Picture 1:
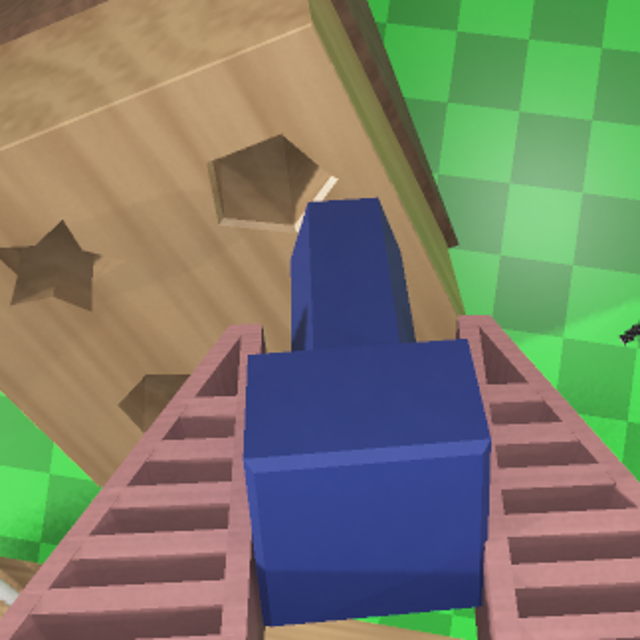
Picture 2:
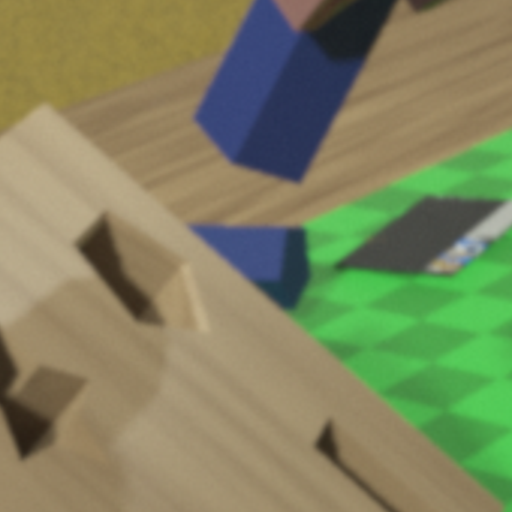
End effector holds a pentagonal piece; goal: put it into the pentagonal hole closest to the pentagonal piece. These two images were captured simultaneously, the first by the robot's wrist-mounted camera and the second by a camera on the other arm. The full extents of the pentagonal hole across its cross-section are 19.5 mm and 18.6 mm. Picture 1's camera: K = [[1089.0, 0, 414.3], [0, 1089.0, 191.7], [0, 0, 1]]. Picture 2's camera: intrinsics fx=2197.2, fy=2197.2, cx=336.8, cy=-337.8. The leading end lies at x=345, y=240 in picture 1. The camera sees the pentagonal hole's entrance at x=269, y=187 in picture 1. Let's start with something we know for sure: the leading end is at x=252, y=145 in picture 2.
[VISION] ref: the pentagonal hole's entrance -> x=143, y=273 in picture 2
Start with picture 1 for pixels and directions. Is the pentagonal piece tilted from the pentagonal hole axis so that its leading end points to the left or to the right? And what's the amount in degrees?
right, 3.0°
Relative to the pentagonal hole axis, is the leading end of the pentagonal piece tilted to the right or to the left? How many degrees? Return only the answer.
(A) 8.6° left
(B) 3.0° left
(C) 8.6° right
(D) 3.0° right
D
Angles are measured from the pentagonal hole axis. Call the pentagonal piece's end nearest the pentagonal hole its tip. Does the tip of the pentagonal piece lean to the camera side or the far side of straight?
It leans to the far side, by 10.5°.
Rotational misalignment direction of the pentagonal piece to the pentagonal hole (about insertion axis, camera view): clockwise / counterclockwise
clockwise
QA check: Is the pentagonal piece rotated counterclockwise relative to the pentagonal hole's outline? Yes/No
No
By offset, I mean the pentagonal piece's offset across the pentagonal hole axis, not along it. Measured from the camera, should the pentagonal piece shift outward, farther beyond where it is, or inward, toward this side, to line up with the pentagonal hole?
Outward
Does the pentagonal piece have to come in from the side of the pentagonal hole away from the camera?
No
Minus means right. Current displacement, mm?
-10.6 mm
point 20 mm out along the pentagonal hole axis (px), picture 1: x=278, y=272
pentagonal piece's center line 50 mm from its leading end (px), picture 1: x=367, y=483
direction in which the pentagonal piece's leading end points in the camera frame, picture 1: [-0.10, -0.50, 0.86]
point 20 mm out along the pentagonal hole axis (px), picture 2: x=235, y=161
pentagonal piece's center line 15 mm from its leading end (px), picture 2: x=302, y=49
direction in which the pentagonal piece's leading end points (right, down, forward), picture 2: [-0.45, 0.88, 0.18]
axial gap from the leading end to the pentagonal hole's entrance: 18.3 mm
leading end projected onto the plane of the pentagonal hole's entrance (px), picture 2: x=170, y=245
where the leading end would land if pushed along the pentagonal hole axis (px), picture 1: x=332, y=164
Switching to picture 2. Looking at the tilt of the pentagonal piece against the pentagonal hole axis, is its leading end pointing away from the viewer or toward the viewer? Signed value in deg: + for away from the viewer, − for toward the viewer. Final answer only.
-0.4
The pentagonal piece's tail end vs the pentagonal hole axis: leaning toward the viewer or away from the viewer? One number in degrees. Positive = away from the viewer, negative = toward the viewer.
0.4
